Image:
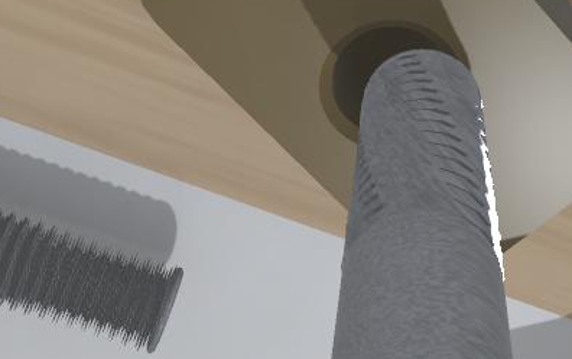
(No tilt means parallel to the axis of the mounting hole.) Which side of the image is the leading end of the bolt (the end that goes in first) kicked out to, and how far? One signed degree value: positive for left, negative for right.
-3°
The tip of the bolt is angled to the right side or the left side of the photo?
It is angled to the right side.
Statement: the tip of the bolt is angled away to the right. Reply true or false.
true
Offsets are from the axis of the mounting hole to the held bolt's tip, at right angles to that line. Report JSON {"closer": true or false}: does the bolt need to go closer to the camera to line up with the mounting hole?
{"closer": true}
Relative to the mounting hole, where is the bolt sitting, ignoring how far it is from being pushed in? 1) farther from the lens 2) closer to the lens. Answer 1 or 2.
1
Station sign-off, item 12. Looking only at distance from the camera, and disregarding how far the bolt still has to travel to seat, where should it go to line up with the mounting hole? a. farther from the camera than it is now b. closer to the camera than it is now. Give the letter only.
b
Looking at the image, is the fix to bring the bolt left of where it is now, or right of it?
The fix is to bring it left.
